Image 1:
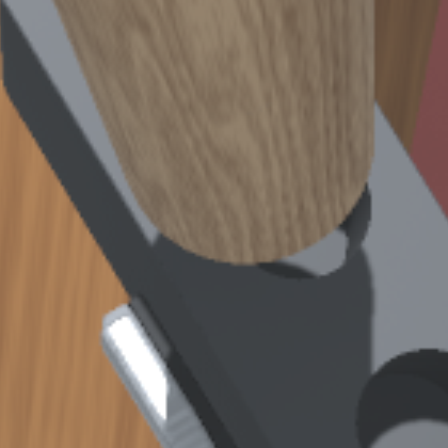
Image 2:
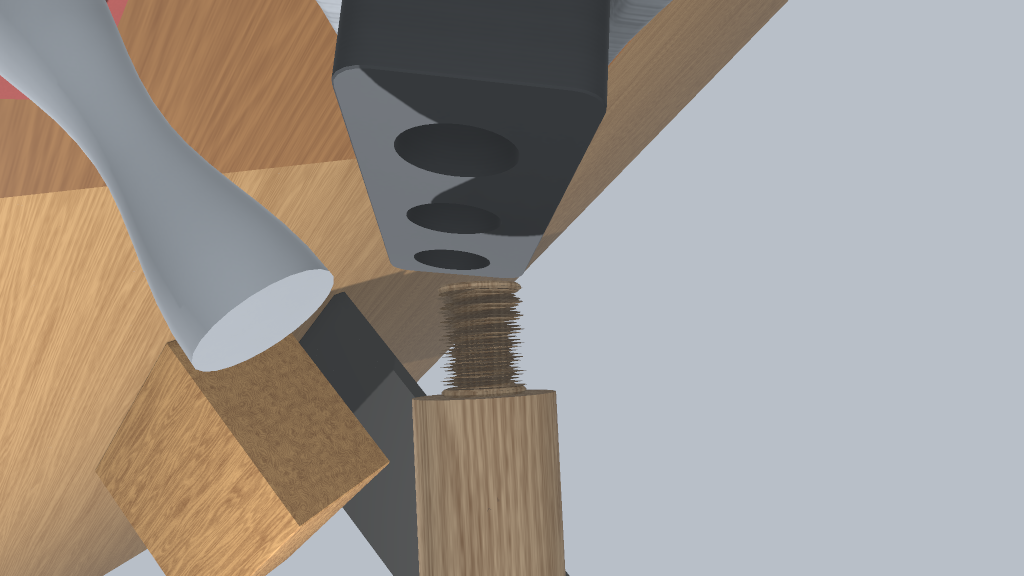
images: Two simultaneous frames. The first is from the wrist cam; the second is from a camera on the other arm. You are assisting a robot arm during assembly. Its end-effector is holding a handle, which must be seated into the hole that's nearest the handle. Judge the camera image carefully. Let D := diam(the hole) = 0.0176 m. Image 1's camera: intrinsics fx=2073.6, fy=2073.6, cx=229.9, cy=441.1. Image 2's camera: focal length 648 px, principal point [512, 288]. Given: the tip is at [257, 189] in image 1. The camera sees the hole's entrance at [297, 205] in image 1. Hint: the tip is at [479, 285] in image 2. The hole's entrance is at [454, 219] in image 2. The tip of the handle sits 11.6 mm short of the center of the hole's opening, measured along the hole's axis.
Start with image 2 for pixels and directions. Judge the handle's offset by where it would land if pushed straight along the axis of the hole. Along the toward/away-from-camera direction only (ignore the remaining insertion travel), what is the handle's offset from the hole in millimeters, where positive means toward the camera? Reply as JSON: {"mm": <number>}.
{"mm": -2}
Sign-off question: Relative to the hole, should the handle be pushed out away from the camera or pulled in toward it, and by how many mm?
In toward the camera, 2 mm
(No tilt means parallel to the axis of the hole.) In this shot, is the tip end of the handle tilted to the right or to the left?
It's tilted to the left.
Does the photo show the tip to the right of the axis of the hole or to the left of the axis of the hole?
Right
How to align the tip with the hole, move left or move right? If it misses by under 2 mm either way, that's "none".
Left
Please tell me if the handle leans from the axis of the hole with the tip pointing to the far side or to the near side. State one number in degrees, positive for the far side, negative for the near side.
-6
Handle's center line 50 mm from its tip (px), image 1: [227, 43]
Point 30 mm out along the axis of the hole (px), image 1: [333, 139]
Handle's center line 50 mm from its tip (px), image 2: [492, 566]
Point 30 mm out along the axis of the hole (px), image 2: [440, 383]
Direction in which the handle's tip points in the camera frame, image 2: [-0.05, -0.99, 0.11]
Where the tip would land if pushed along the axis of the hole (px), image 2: [483, 226]
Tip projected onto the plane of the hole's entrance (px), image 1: [247, 212]
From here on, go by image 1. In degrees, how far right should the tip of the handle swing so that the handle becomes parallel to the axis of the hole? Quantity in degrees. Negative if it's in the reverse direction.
-9
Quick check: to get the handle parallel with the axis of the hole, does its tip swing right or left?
Left
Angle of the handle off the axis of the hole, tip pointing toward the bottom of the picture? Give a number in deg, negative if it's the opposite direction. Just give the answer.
1
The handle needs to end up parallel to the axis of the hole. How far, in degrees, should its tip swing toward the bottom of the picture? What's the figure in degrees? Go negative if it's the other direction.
-1
